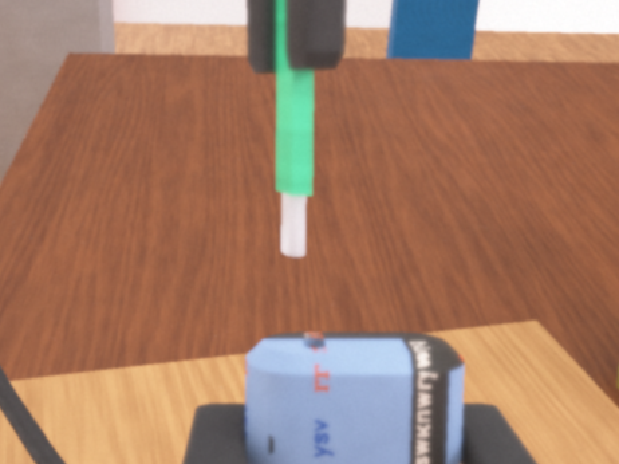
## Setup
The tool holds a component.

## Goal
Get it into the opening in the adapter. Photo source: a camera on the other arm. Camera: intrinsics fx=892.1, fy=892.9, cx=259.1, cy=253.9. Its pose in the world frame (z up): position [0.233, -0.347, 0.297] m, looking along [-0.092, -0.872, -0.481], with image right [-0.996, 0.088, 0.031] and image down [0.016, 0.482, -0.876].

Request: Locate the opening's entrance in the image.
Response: (314, 343)
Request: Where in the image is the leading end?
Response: (293, 253)
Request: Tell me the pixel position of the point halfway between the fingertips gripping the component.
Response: (292, 71)
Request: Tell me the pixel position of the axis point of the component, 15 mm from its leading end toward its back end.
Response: (294, 117)
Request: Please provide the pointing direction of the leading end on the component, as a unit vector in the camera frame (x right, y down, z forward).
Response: [0.00, 0.99, 0.17]
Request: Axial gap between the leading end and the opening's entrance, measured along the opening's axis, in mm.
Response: 11 mm
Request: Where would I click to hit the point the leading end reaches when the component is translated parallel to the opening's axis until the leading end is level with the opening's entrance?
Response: (292, 352)
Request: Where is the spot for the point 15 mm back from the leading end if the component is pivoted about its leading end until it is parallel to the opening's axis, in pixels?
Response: (294, 117)
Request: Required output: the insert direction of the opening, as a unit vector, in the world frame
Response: [0.00, 0.33, -0.94]
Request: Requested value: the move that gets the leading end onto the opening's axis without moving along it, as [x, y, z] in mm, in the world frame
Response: [-3.1, -3.7, -1.3]
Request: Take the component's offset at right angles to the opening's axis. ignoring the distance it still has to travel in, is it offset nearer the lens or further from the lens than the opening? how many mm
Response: nearer the lens, 4 mm
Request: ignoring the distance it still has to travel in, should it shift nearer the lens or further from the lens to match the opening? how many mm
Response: further from the lens, 4 mm
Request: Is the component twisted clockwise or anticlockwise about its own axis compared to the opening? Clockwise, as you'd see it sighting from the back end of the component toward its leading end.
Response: anticlockwise
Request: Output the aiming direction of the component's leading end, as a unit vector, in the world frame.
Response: [0.00, 0.33, -0.94]
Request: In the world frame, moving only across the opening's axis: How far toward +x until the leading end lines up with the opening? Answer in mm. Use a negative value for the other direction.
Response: -3
